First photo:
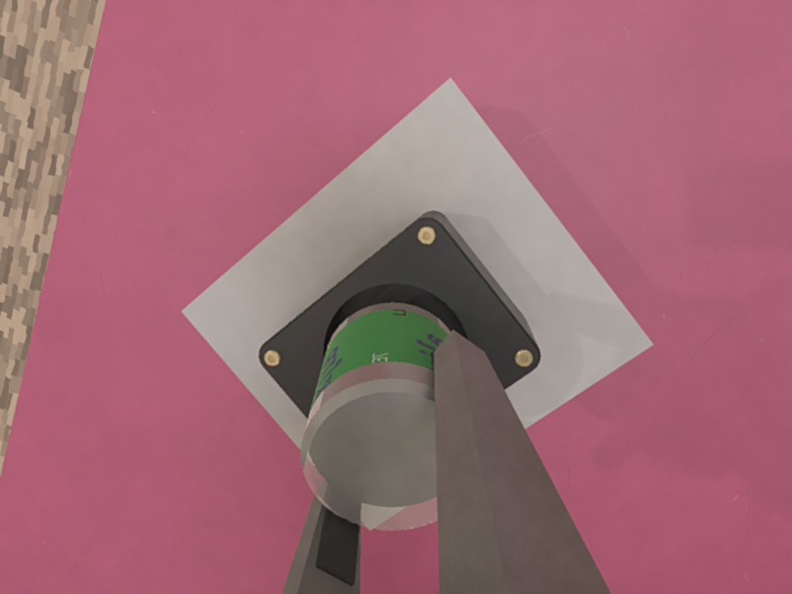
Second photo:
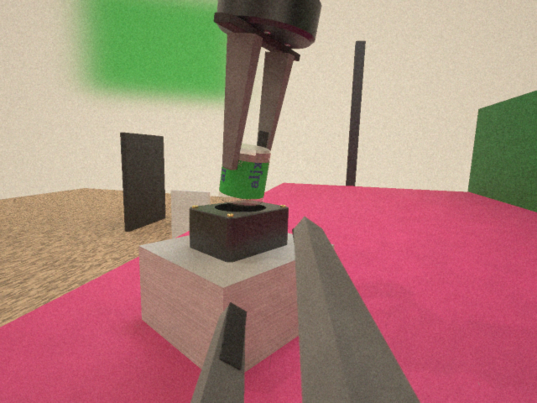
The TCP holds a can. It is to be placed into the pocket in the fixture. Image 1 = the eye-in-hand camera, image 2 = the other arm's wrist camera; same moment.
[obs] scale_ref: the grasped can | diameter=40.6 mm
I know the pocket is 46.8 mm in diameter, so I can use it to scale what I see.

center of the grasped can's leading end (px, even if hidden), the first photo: (392, 362)
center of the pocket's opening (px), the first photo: (395, 356)
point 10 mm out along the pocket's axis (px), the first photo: (391, 367)
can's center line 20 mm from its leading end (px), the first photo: (392, 396)
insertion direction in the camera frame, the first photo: [0.12, -0.21, 0.97]
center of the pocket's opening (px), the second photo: (240, 207)
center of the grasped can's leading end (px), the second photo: (240, 200)
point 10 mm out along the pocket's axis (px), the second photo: (240, 196)
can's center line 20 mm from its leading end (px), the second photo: (243, 178)
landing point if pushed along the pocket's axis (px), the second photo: (240, 207)
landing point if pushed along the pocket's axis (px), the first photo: (395, 355)
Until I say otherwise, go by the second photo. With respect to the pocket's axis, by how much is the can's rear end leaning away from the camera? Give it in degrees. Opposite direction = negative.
-7.7
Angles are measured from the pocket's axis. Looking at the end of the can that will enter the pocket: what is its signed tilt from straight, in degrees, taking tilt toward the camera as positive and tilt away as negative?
-7.7°
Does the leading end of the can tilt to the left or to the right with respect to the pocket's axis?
left
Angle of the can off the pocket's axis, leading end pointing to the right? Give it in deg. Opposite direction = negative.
-7.2
